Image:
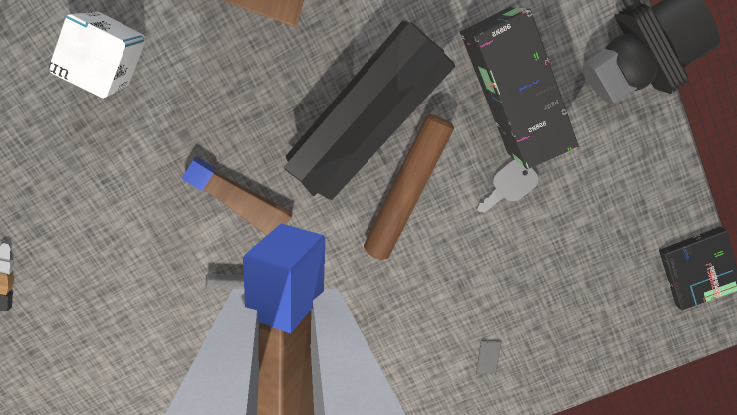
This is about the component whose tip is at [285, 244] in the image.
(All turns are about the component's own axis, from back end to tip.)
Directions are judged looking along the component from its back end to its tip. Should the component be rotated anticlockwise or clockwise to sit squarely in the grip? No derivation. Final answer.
clockwise
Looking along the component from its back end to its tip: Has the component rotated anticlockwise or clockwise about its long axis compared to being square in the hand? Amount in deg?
29° anticlockwise
